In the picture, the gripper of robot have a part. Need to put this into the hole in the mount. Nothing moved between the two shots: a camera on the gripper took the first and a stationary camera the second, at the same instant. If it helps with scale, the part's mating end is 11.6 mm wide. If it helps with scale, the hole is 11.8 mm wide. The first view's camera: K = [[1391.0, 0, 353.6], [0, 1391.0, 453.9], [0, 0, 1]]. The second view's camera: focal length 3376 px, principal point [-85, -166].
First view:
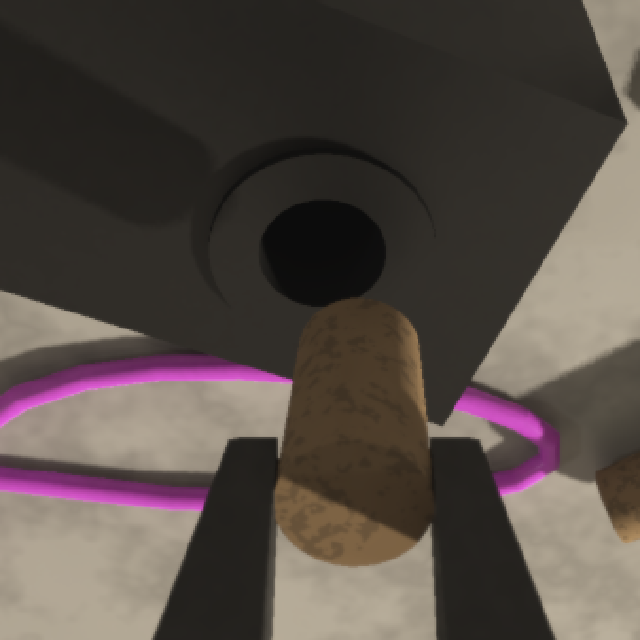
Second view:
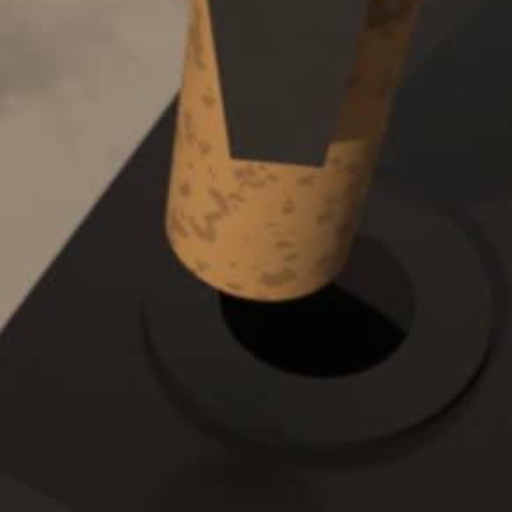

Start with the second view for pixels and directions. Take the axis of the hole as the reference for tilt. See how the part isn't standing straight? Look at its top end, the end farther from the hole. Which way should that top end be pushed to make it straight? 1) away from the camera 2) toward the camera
2
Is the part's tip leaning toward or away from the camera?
It's leaning toward the camera.
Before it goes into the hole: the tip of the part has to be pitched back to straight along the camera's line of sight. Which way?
Away from the lens
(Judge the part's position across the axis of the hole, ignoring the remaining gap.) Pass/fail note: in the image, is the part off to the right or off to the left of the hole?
Off to the left
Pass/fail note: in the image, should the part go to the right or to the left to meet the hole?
To the right
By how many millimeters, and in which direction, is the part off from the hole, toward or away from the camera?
2.9 mm toward the camera
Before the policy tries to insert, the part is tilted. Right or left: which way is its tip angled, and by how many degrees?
Left, 5 degrees
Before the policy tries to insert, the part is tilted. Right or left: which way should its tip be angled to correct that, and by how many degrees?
Right, 5 degrees
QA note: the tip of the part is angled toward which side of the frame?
Left
